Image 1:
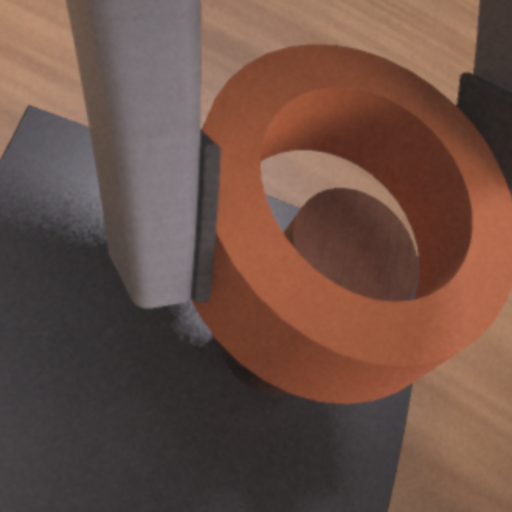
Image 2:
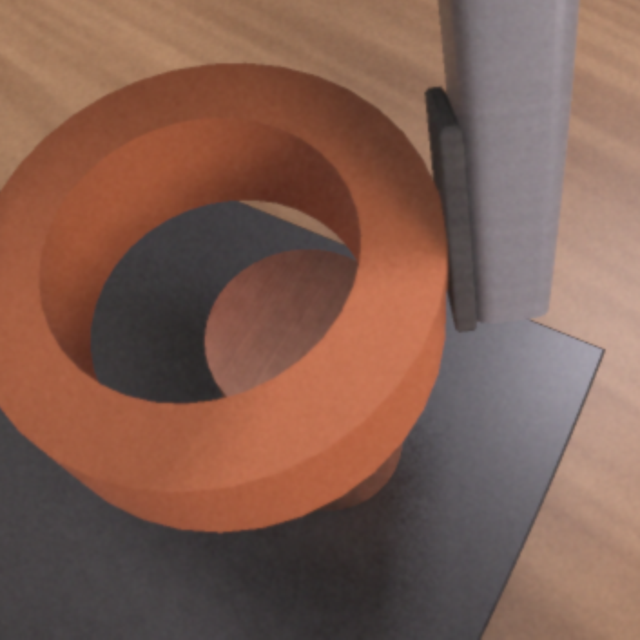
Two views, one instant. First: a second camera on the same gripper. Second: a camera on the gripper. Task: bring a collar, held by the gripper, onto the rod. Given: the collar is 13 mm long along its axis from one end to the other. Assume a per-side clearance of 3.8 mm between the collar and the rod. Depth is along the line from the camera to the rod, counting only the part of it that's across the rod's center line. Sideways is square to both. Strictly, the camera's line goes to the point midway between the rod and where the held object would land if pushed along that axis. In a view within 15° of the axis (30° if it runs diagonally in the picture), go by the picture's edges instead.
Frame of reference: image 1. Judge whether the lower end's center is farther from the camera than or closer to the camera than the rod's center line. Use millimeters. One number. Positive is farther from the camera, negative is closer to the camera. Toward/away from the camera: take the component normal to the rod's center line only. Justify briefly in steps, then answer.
Image 1: lower end at [327, 242], rod at [358, 250]
Image 2: lower end at [226, 319], rod at [302, 333]
Let g be the gap along the axis, d the offset away from image 1's camera, and s the offset downward in image 1
s ≈ -3.6 mm
In image 1 it looks -2.0 mm out along the axis: 0.65 g + 0.76 d + 0.02 s = -2.0
In image 2 it looks -6.4 mm across the axis (right is positive): 0.92 d + 0.39 s = -6.4
Solving: g = 3.4 mm, d = -5.4 mm
Answer: -5.4
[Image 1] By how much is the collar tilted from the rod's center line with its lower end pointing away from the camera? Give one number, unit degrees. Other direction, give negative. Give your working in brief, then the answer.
If it were straight, the collar would be seen about 40° from end-on
It's seen about 38° from end-on
Its upper end leans 40 - 38 = 2° closer to the camera, so its lower end points farther from the camera
Answer: 2
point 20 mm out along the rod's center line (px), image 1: [438, 158]
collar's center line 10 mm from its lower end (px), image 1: [362, 198]
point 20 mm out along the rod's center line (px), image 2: [276, 210]
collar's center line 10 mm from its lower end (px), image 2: [201, 264]
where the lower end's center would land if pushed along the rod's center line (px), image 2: [233, 336]
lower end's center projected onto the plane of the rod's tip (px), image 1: [315, 256]
